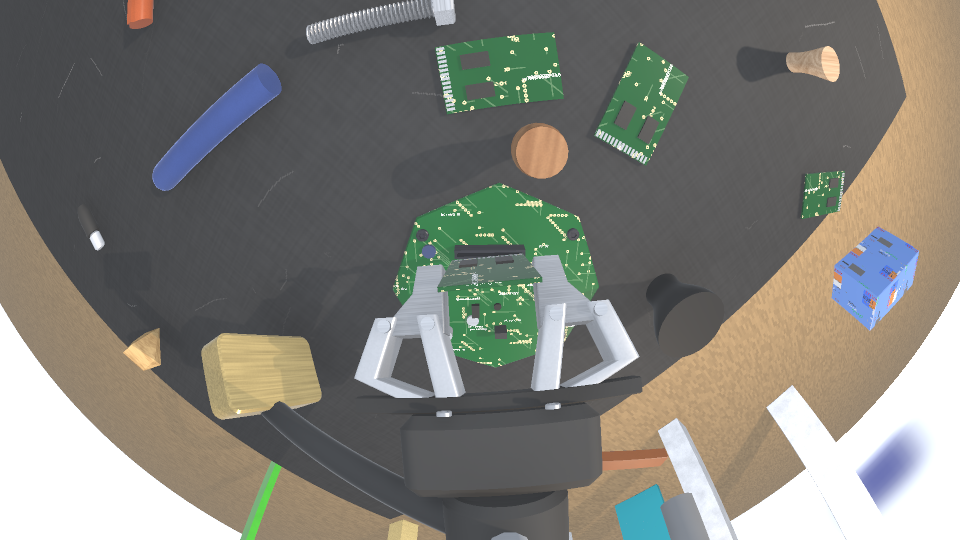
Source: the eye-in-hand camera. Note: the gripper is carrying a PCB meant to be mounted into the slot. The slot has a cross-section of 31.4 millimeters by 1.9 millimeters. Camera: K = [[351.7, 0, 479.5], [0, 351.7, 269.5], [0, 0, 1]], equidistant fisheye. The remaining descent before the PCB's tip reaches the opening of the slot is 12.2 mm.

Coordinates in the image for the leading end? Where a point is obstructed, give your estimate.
(487, 258)
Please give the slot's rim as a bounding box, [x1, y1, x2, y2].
[456, 252, 522, 256]
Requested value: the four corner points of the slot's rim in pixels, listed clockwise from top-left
(456, 253), (522, 252), (522, 256), (456, 256)
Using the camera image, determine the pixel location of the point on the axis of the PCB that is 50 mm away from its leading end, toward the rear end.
(489, 283)
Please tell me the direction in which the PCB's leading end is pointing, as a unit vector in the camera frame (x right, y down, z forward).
[0.01, -0.18, 0.98]
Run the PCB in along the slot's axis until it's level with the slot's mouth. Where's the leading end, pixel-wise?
(486, 247)
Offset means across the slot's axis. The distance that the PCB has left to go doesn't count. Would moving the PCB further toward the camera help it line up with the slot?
No
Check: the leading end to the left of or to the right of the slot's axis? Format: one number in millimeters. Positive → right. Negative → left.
-1
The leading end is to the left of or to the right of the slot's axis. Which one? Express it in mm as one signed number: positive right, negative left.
-1
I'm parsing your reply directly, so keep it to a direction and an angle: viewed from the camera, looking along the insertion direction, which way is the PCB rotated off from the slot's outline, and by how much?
counterclockwise 5°
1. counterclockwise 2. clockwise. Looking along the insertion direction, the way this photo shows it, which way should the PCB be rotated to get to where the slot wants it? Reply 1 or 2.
2
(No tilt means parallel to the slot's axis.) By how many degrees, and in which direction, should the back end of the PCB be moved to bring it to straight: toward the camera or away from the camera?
16°, away from the camera
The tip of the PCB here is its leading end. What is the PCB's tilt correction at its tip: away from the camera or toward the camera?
The tip needs 16° toward the camera.
